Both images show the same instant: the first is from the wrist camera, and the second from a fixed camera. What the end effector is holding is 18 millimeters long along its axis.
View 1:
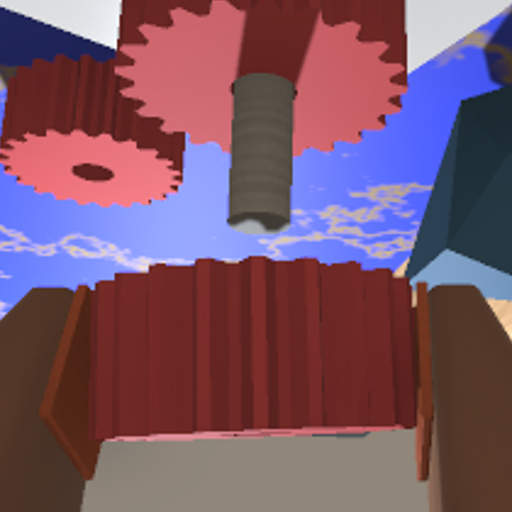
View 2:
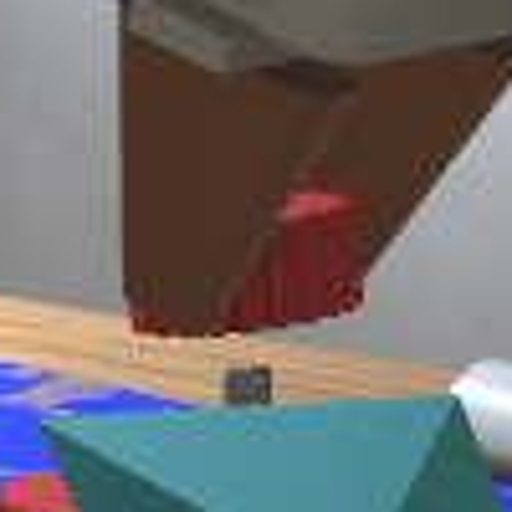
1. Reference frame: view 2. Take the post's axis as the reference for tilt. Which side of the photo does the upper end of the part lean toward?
The left.

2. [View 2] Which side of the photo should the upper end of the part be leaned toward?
The right.
